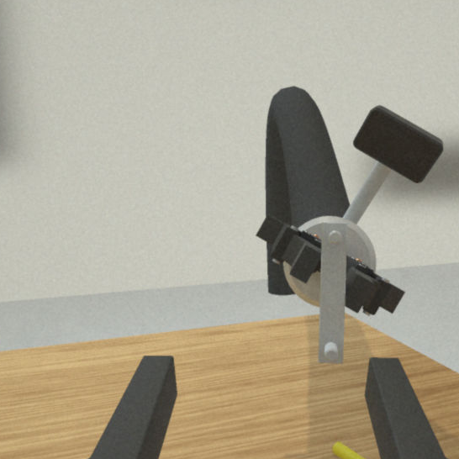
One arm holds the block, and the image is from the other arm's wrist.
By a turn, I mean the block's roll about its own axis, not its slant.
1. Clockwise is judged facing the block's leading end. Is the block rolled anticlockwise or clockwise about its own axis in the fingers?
anticlockwise
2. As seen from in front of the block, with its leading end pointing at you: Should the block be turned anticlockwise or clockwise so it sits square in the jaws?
clockwise
